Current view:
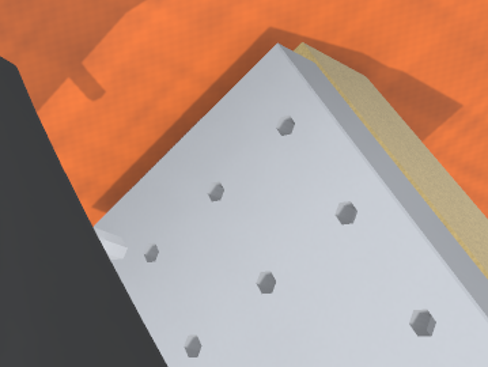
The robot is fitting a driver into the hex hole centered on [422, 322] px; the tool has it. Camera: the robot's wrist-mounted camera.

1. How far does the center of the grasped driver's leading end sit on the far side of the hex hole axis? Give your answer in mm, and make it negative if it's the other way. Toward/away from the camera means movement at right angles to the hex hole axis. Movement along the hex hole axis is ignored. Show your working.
Tip at (117, 248), hex hole at (422, 322)
Gap along the axis ≈ 30.8 mm
Pushed straight in, it lands at (246, 293)
Its miss has a component of 178.9 px further from the camera
Scale that way ≈ 5.93 px/mm
Offset = 178.9 / 5.93 = 30.2 mm
Final answer: +30.2
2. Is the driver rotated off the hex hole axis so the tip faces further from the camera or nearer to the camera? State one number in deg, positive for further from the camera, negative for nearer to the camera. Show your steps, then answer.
If it were straight, the driver would be seen about 47° from end-on
It's seen about 21° from end-on
Its rear end leans 47 - 21 = 26° nearer to the camera, so its tip points further from the camera
Final answer: +26
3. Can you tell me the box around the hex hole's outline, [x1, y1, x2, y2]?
[409, 309, 435, 336]
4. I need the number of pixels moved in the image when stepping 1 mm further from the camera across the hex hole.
7.2
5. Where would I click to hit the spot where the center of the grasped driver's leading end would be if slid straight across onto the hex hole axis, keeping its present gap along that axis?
(283, 271)
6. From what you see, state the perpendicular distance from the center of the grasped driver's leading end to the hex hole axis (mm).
30.6 mm
